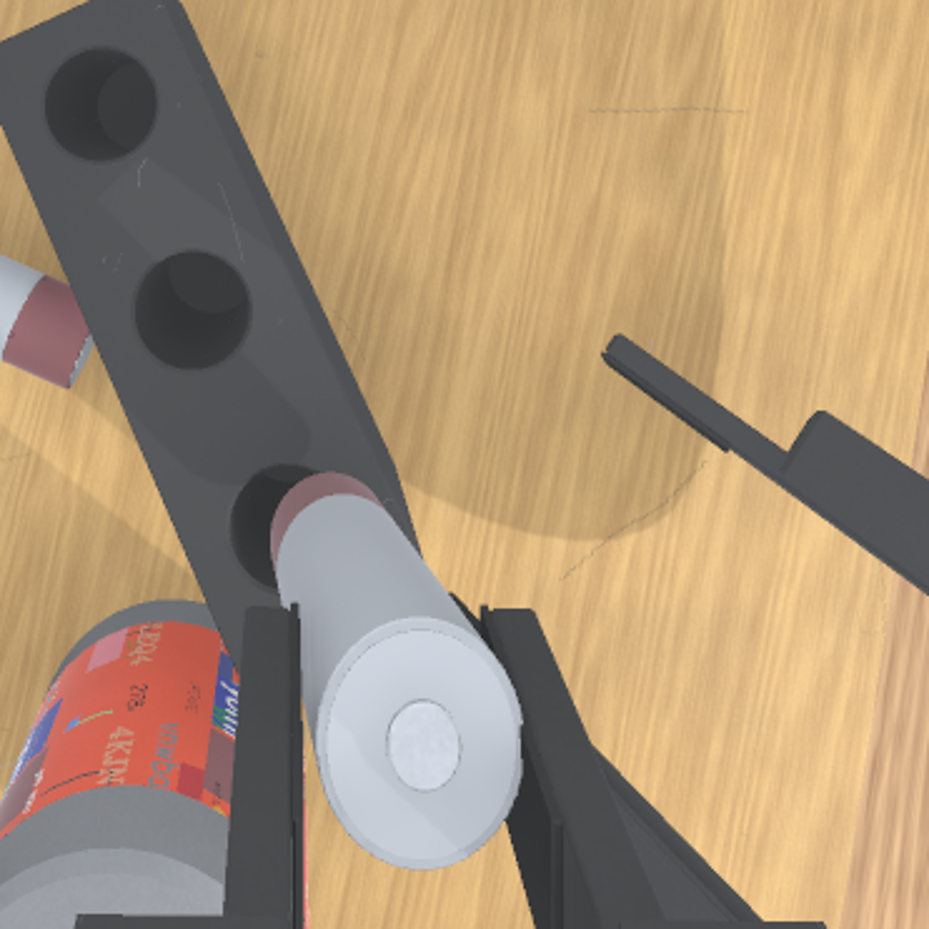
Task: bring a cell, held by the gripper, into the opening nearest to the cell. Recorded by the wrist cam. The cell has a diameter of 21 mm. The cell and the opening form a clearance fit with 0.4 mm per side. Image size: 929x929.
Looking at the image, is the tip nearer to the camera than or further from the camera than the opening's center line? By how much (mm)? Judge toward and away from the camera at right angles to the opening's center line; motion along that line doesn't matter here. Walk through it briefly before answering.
Tip at (329, 538), opening at (288, 529)
Gap along the axis ≈ 8.8 mm
Pushed straight in, it lands at (327, 515)
Its miss has a component of 12.1 px nearer to the camera
Scale that way ≈ 5.74 px/mm
Offset = 12.1 / 5.74 = 2.1 mm
Answer: 2.1 mm nearer
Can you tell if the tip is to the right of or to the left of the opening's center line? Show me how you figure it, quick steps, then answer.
Tip at (329, 538), opening at (288, 529)
Gap along the axis ≈ 8.8 mm
Pushed straight in, it lands at (327, 515)
Its miss has a component of 39.8 px to the right
Scale that way ≈ 5.43 px/mm
Offset = 39.8 / 5.43 = 7.3 mm
Answer: Right
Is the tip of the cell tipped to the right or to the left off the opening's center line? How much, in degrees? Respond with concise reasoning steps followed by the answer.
Tip at (329, 538)
50 mm back along its center line: (383, 657)
If it were straight, that would be at (349, 742)
The difference has a component of 39.1 px to the right
At about 8.4 px/mm, that's 39.1 / 8.4 = 4.7 mm
Its rear end leans asin(4.7 / 50) = 5° that way, so its tip points to the left
Answer: 5° left
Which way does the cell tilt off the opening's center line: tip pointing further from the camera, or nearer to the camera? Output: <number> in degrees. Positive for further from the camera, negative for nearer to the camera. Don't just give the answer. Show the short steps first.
If it were straight, the cell would be seen about 25° from end-on
It's seen about 16° from end-on
Its rear end leans 25 - 16 = 9° nearer to the camera, so its tip points further from the camera
Answer: 9
